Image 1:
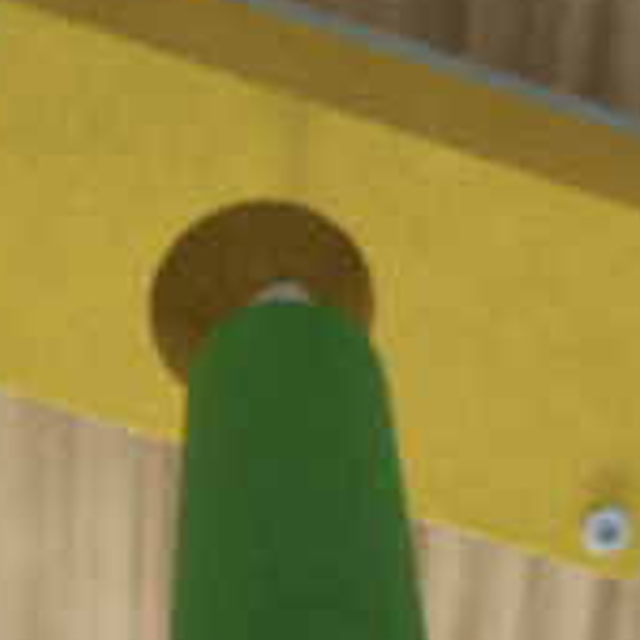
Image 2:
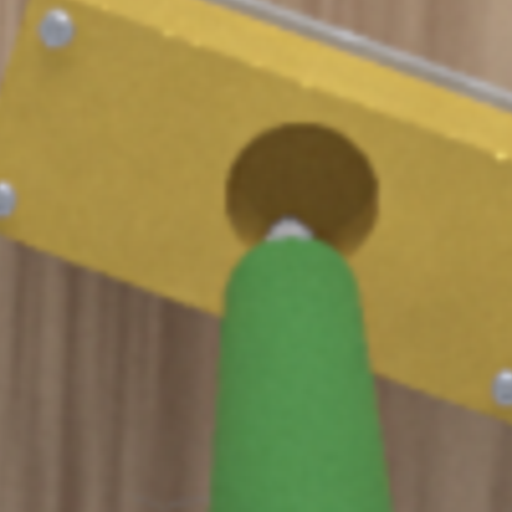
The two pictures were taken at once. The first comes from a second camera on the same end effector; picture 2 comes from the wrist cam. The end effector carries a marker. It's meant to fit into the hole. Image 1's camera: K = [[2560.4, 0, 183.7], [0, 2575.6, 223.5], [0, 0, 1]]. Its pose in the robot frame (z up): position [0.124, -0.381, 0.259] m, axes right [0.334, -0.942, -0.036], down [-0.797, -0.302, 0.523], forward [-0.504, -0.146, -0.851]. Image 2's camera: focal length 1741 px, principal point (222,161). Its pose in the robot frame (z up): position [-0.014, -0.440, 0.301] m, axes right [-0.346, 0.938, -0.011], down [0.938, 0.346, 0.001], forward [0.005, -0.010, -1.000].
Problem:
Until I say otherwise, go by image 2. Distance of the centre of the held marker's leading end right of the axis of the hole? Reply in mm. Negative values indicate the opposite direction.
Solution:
-1
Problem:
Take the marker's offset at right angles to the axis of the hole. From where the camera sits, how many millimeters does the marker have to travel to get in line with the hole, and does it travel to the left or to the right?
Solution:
1 mm, to the right
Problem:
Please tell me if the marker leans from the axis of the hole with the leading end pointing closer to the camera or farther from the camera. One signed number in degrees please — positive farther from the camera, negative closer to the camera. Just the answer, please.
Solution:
-1
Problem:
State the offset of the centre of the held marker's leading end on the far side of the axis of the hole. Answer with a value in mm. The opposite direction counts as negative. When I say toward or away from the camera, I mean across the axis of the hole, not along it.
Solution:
+4
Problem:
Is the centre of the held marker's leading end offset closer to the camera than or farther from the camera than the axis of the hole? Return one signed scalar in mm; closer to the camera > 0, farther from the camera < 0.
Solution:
-4
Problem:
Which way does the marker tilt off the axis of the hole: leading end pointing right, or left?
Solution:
Left
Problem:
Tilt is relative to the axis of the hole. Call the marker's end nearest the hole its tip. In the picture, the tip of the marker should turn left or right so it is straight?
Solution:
right
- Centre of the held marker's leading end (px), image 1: (282,282)
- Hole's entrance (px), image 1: (262,308)
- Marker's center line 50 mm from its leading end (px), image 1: (289,462)
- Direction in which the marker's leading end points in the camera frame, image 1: [0.02, -0.27, 0.96]
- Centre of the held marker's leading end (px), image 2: (288,222)
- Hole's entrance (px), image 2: (301,197)
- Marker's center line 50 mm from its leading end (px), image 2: (293,348)
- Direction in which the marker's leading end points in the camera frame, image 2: [0.02, -0.27, 0.96]
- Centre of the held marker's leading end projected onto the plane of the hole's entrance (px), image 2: (289,219)
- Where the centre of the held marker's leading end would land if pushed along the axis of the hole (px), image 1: (280,277)
